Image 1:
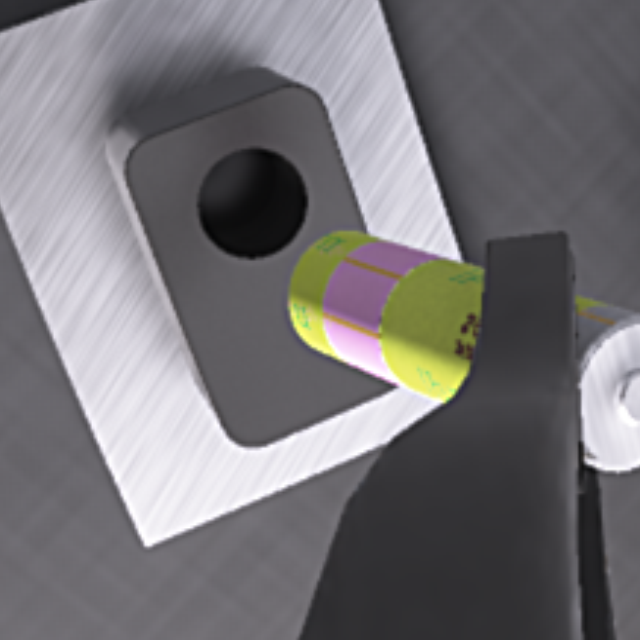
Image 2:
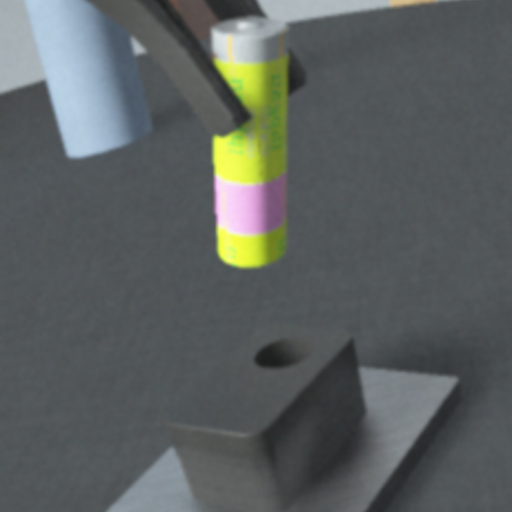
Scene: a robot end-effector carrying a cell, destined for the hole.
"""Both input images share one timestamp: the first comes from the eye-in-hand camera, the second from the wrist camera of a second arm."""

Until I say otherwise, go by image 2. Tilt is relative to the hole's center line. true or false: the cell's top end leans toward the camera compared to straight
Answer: true
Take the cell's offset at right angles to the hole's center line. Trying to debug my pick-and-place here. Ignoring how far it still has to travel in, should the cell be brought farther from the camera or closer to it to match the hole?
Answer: Farther
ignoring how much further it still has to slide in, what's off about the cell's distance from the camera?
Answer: it's too close
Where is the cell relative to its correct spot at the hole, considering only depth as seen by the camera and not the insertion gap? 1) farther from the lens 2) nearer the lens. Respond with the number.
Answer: 2
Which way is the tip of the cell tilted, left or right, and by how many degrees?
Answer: Left, 10 degrees
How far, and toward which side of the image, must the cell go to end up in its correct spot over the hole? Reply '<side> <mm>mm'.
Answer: right 2mm
